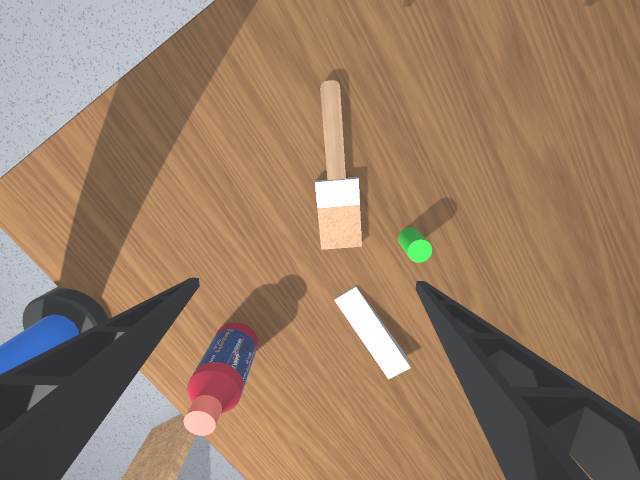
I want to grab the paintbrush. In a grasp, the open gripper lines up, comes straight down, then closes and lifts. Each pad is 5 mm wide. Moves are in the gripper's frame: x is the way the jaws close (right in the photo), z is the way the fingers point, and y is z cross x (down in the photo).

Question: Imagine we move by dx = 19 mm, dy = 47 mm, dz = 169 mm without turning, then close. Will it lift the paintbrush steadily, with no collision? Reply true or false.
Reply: false

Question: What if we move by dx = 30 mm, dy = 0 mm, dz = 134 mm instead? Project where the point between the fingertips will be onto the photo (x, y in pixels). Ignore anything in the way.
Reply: (349, 218)

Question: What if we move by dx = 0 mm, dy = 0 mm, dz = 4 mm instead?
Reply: (307, 279)

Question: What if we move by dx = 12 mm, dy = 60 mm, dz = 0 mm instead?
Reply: (328, 380)

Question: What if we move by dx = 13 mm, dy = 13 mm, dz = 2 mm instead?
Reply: (331, 304)

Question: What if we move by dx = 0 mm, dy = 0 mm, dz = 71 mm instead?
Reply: (313, 240)

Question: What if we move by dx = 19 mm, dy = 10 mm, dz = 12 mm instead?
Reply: (341, 290)

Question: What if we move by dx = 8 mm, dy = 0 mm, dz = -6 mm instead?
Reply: (321, 289)

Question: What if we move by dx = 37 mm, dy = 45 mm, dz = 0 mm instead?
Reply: (374, 358)
